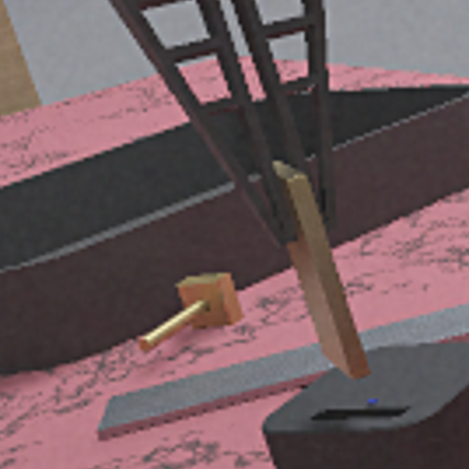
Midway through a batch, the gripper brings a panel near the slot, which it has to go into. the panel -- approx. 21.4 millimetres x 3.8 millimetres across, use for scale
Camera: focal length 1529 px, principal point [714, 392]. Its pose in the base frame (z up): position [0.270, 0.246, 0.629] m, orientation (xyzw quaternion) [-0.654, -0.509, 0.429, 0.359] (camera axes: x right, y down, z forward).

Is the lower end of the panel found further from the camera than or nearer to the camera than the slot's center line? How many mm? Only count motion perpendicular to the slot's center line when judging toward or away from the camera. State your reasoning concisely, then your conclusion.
Tip at [347, 365], slot at [359, 413]
Gap along the axis ≈ 10.1 mm
Pushed straight in, it lands at [361, 410]
Its miss has a component of 2.9 px further from the camera
Scale that way ≈ 1.62 px/mm
Offset = 2.9 / 1.62 = 1.8 mm
Answer: further, 1.8 mm

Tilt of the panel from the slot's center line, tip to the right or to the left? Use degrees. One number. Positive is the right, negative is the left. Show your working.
Tip at [347, 365]
30 mm back along its center line: [301, 226]
If it were straight, that would be at [303, 225]
The difference has a component of 2.5 px to the left
At about 5.23 px/mm, that's 2.5 / 5.23 = 0.5 mm
Its upper end leans asin(0.5 / 30) = 1° that way, so its tip points to the right
Answer: 1

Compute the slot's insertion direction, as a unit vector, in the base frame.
[0.00, 0.00, -1.00]

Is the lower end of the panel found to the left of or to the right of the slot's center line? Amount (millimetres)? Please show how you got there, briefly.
Tip at [347, 365], slot at [359, 413]
Gap along the axis ≈ 10.1 mm
Pushed straight in, it lands at [361, 410]
Its miss has a component of 2.9 px to the right
Scale that way ≈ 4.99 px/mm
Offset = 2.9 / 4.99 = 0.6 mm
Answer: right, 0.6 mm

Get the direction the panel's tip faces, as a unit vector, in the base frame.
[-0.01, 0.01, -1.00]

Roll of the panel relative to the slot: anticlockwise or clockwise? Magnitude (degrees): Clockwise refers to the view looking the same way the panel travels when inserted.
clockwise, 41 deg
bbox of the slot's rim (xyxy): [307, 406, 411, 420]
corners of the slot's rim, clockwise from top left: [307, 420], [320, 410], [411, 406], [399, 417]
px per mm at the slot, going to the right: 5.0
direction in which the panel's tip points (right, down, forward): [0.21, 0.90, 0.38]
